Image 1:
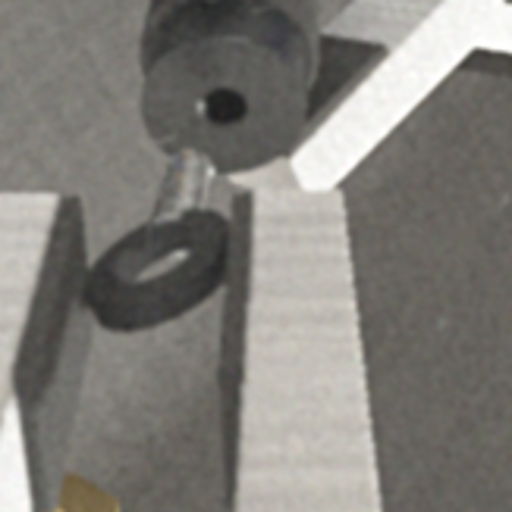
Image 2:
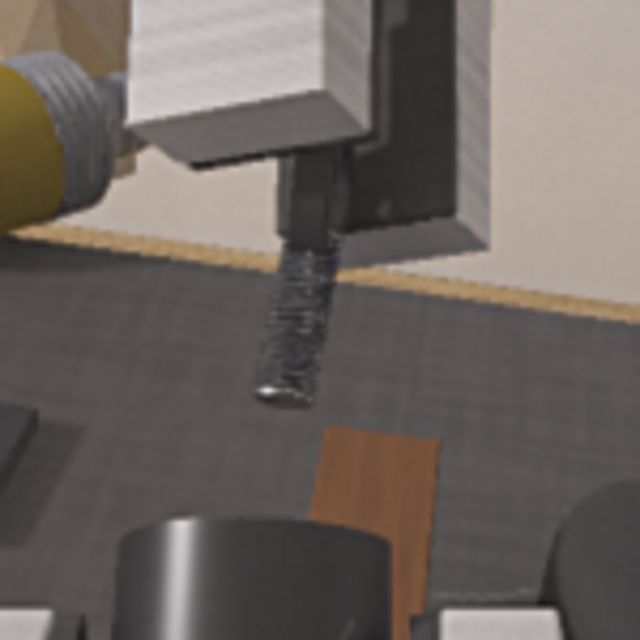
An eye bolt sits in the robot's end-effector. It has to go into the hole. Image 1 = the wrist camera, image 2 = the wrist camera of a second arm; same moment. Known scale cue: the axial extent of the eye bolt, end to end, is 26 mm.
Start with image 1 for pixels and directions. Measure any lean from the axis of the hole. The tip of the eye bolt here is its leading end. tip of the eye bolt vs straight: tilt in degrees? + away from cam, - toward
+7°

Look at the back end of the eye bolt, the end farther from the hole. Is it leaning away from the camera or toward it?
Toward it

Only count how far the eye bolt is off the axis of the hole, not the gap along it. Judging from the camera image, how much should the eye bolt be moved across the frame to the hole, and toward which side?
3.0 mm toward the right

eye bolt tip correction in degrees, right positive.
-4
